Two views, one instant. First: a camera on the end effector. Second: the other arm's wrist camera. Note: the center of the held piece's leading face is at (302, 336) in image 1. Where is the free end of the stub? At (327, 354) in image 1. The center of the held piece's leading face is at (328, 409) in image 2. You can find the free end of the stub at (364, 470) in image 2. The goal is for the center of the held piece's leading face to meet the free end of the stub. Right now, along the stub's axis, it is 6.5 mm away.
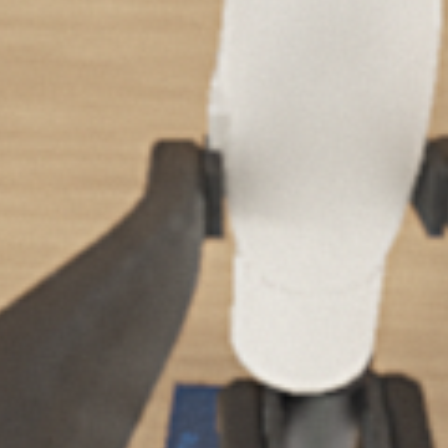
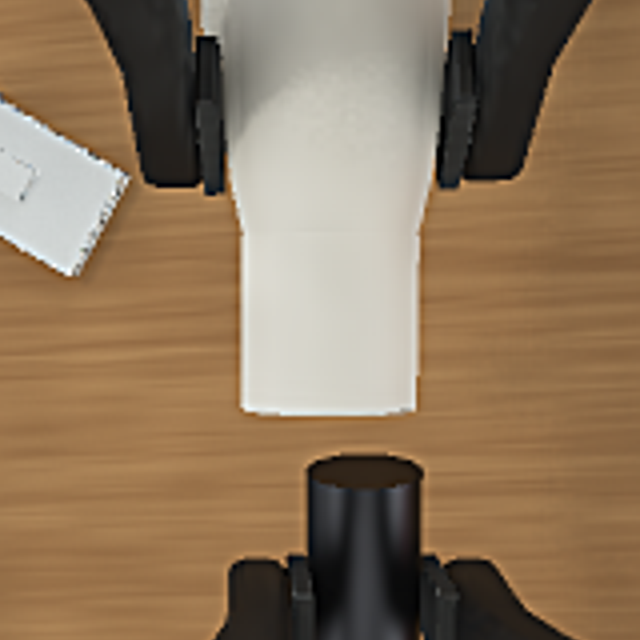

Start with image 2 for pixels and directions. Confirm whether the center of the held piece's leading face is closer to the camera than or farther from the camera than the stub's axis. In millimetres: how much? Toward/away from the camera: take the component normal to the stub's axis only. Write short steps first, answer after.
Image 2: leading end at (328, 409), stub at (364, 470)
Image 1: leading end at (302, 336), stub at (327, 354)
Let g be the gap along the axis, d the offset away from image 2's camera, and s the offset to the right in image 2
s ≈ -3.4 mm
In image 2 it looks 5.7 mm out along the axis: 0.95 g + 0.31 d = 5.7
In image 1 it looks 1.6 mm out along the axis: 0.49 g + 0.86 d + 0.13 s = 1.6
Solving: g = 6.4 mm, d = -1.3 mm
So: 1.3 mm closer
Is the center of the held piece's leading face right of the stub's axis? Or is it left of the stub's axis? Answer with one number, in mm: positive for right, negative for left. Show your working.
Leading end at (328, 409), stub at (364, 470)
Gap along the axis ≈ 6.5 mm
Pushed straight on, it lands at (328, 474)
Its miss has a component of 35.6 px left
Scale that way ≈ 10.46 px/mm
Offset = 35.6 / 10.46 = 3.4 mm
So: -3.4
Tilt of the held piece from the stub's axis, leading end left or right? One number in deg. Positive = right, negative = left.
0
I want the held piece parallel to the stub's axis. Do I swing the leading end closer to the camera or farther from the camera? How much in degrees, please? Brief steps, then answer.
If it were straight, the held piece would be seen about 74° from end-on
It's seen about 86° from end-on
Its back end leans 86 - 74 = 12° farther from the camera, so its leading end points closer to the camera
So: 12° farther
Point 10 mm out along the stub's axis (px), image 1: (333, 312)
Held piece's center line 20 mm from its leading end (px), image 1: (313, 214)
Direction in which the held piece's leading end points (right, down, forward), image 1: [-0.02, 0.76, 0.64]
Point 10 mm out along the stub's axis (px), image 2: (365, 369)
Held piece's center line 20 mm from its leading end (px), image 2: (330, 192)
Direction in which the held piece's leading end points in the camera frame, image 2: [0.00, 0.99, 0.14]
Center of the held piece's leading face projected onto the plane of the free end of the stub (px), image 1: (299, 363)
